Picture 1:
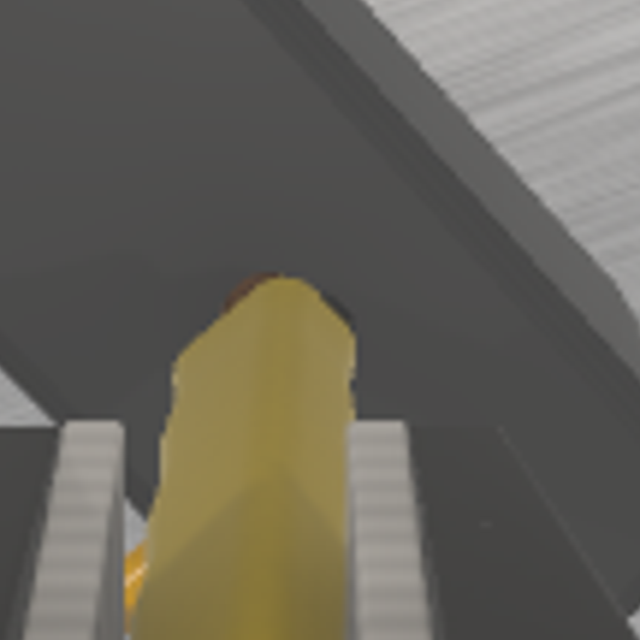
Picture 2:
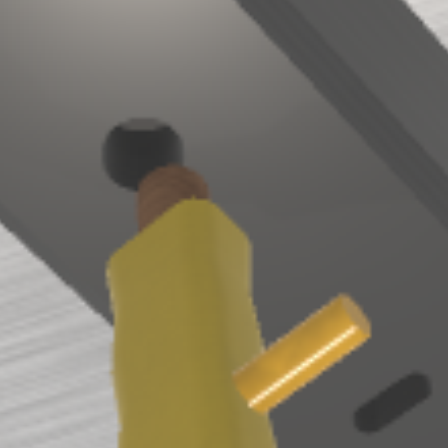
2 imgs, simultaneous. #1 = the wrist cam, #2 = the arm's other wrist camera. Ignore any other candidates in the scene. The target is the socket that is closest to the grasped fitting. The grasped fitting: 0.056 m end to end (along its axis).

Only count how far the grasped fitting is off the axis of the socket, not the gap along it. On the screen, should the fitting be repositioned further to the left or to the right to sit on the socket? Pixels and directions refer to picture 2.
It should be repositioned further to the left.

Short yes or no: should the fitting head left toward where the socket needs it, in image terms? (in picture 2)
Yes

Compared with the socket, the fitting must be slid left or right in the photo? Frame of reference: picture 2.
Left

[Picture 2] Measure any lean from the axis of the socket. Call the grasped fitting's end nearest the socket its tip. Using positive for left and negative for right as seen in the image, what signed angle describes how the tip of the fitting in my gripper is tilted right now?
2°

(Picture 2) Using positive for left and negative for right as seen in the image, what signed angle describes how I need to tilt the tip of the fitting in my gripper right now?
-2°

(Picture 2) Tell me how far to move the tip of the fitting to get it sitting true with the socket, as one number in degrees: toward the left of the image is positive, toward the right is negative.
-2°

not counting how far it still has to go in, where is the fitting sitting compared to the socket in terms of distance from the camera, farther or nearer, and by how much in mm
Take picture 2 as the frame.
farther, 1.9 mm

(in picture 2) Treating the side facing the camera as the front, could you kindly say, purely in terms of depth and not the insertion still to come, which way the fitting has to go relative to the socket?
Toward the front
